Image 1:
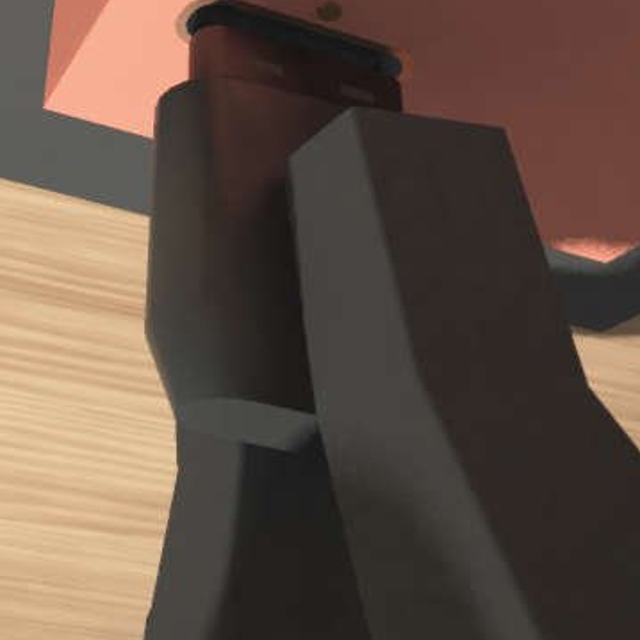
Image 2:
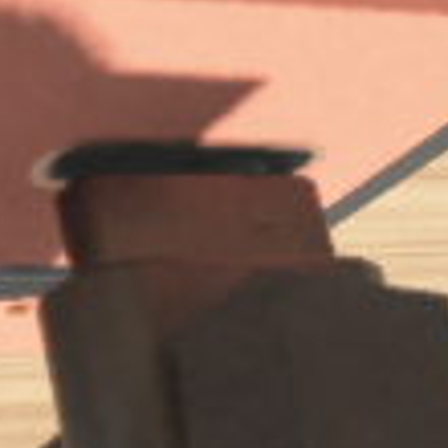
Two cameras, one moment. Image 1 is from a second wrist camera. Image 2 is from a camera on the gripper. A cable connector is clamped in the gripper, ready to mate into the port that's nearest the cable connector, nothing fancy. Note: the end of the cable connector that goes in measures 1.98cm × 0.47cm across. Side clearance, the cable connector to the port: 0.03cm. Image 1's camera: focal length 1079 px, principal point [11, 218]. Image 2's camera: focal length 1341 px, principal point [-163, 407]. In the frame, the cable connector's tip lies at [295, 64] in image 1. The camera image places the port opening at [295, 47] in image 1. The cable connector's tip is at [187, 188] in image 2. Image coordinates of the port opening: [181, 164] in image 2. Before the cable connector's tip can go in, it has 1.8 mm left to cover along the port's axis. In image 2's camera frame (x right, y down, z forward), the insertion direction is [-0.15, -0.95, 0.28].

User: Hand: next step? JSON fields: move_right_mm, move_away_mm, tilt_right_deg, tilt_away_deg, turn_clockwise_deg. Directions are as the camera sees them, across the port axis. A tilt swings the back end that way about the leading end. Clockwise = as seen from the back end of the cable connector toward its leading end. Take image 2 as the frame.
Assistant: {"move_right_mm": 0.0, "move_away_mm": 0.1, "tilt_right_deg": 0, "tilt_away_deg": 0, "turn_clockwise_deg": 0}
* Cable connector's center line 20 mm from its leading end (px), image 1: [303, 267]
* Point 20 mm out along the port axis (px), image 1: [302, 245]
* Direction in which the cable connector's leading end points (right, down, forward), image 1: [0.10, -0.86, 0.50]
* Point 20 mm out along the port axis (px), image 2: [249, 445]
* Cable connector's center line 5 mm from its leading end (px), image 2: [203, 256]
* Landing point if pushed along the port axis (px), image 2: [181, 163]
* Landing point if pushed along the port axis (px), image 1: [295, 48]
